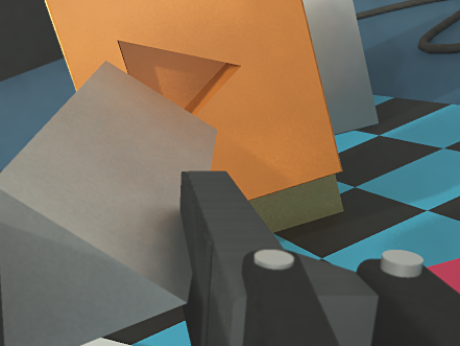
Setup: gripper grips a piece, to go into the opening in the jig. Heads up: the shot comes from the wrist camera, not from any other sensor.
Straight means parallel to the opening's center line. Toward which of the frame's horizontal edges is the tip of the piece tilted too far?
Toward the top edge
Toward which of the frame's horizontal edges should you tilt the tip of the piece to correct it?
Toward the bottom edge
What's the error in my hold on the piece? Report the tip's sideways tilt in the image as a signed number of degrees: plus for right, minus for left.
11°
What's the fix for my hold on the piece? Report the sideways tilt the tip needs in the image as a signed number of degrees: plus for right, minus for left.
-11°
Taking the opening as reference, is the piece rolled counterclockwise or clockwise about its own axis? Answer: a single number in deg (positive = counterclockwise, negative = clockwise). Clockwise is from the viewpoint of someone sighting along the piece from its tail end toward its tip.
-19
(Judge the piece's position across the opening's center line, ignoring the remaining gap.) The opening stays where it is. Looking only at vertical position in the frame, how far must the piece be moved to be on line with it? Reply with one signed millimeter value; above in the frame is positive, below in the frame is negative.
+3.0 mm
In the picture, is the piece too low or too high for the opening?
It's too low in the picture.
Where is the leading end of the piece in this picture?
[142, 126]
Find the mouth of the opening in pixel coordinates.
[171, 89]
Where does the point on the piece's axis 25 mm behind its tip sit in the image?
[126, 157]
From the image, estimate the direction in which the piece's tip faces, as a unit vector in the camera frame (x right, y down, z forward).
[0.20, -0.40, 0.90]
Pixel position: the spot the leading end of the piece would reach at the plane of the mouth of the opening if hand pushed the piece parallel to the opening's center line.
[136, 99]
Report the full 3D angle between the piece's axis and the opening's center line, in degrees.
12°
